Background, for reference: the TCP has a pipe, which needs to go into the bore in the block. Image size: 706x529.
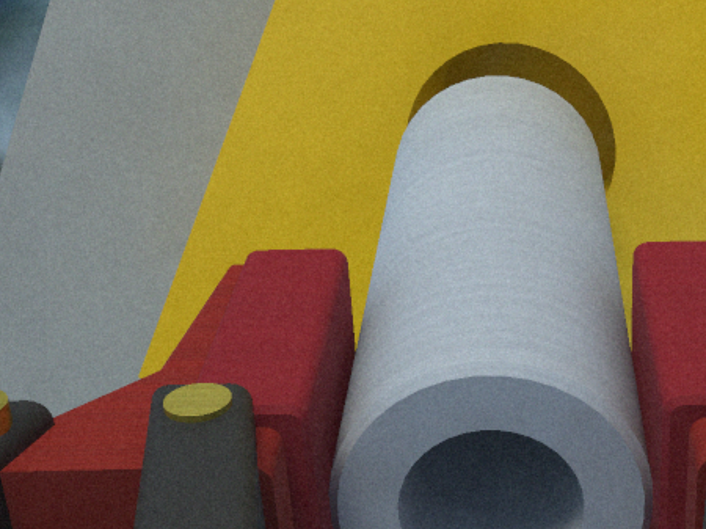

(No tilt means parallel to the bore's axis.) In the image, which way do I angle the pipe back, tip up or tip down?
Tip down
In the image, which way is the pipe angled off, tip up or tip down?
Tip up
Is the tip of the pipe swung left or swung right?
It's swung left.
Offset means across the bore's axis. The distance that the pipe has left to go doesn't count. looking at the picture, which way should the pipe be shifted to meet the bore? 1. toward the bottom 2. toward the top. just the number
2
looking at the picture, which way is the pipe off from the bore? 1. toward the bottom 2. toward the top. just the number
1
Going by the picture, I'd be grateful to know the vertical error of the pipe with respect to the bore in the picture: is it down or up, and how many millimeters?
Down, 1.2 mm
